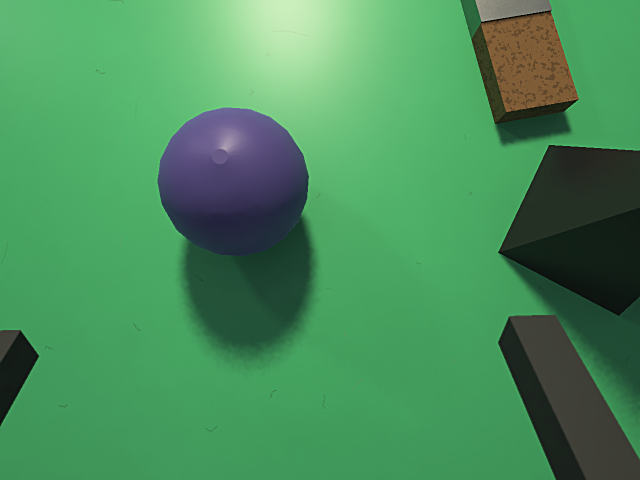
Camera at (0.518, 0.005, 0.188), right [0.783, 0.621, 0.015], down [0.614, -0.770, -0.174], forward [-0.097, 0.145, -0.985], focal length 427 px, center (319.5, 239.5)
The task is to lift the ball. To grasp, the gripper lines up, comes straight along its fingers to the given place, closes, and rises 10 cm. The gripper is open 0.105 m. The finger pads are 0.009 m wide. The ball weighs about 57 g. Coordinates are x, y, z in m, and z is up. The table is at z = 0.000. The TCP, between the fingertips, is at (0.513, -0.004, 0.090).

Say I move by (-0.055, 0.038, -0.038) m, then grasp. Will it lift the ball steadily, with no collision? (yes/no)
no
